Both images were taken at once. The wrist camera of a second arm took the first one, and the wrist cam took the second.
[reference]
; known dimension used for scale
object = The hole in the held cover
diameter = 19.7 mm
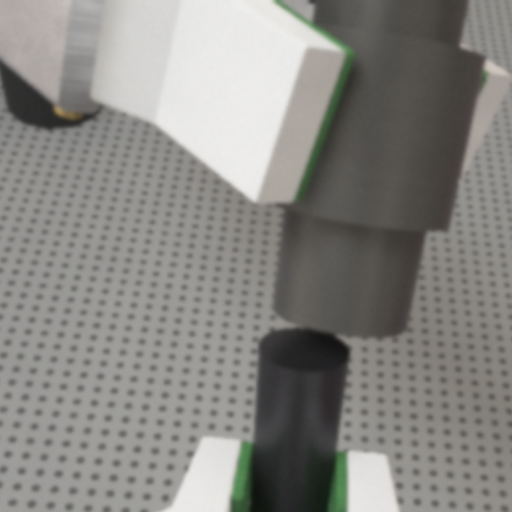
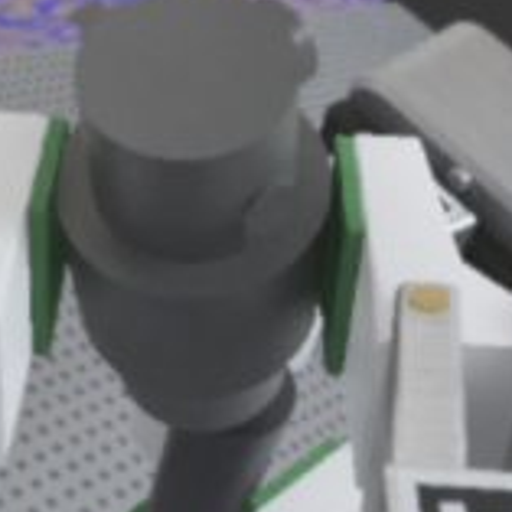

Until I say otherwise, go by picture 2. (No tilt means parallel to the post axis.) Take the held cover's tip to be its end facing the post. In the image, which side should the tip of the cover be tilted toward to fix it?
Left
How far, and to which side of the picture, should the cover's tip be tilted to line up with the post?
9° to the left
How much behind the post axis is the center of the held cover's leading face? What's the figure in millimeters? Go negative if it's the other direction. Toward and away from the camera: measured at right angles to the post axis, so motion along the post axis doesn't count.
0.2
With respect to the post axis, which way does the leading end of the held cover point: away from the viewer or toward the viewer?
Away
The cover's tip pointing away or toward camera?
away
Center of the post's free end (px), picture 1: (304, 348)
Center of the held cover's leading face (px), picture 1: (339, 317)
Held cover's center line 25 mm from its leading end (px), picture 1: (361, 183)
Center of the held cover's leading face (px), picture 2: (202, 350)
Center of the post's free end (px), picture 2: (240, 385)
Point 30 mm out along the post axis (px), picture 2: (280, 275)
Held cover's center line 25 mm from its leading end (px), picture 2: (197, 268)
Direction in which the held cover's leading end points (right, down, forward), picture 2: [0.02, 0.60, 0.80]
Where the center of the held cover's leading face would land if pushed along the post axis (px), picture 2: (196, 369)
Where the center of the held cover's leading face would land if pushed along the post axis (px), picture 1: (336, 342)
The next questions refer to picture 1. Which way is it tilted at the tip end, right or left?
left
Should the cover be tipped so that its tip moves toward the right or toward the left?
Its tip should move toward the right.
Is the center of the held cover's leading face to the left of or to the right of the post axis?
Right
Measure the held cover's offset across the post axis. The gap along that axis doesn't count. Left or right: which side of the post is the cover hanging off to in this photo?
right
